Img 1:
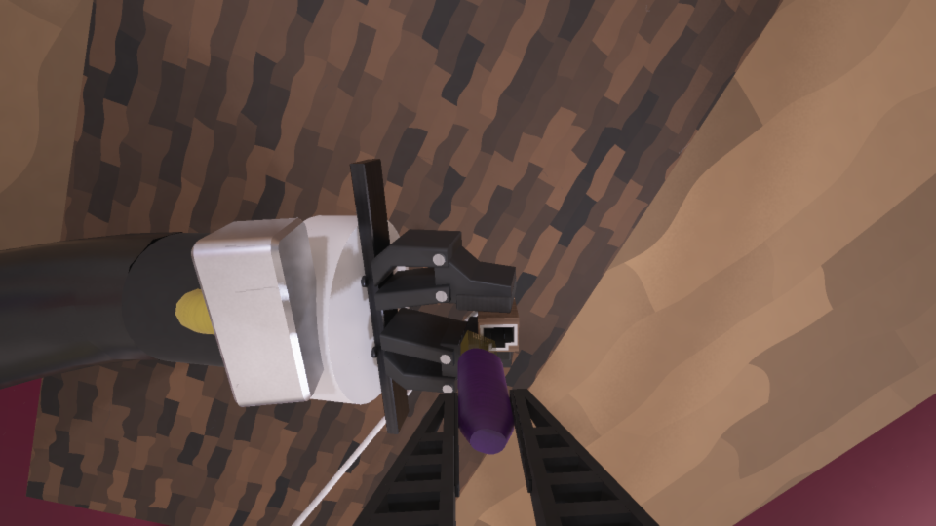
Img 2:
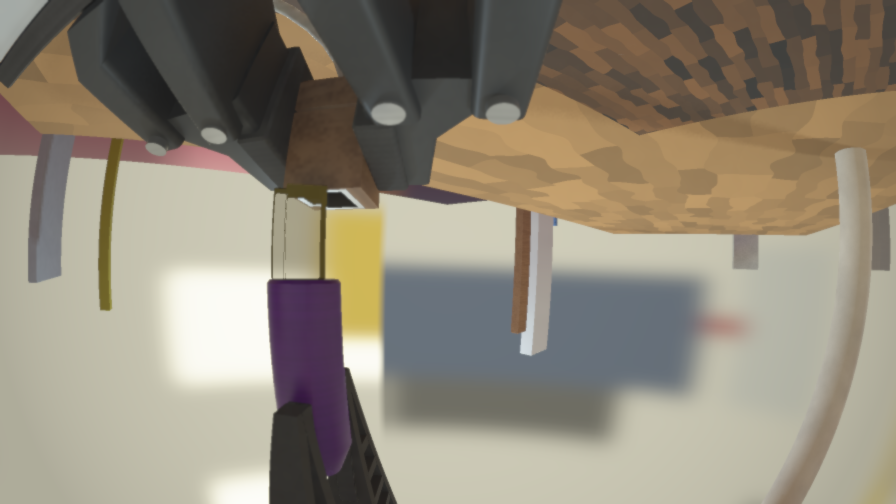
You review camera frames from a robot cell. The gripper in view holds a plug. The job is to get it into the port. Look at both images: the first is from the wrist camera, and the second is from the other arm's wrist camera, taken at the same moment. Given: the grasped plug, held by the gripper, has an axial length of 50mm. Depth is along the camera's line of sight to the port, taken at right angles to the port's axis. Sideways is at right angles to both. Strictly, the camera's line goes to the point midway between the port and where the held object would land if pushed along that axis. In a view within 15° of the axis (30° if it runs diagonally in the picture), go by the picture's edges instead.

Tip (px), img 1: x=477, y=342
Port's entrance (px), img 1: x=498, y=335
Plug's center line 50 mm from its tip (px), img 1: x=488, y=441
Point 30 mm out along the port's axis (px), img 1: x=504, y=385
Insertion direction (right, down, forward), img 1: [0.01, -0.35, 0.94]
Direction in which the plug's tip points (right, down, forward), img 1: [-0.03, -0.33, 0.94]
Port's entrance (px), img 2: x=334, y=200
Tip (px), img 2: x=305, y=191
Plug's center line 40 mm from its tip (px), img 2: x=313, y=417
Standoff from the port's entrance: 0.05 cm
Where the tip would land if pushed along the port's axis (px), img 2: x=305, y=189
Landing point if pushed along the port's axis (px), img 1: x=477, y=341
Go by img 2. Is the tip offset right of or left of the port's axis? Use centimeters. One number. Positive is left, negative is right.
0.55
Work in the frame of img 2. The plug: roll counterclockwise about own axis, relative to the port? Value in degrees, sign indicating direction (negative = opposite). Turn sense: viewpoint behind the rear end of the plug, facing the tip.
-27
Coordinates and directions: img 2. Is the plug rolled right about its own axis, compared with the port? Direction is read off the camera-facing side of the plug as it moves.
Yes
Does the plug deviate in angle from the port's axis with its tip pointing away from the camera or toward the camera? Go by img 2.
Toward
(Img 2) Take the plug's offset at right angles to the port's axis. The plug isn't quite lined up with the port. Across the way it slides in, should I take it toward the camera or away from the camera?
away
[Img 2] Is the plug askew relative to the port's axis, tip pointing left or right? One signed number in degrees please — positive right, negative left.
-2
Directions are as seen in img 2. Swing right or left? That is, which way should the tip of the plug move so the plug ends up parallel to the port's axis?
Right
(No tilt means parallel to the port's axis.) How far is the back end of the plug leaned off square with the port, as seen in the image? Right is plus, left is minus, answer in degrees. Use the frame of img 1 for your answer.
3°
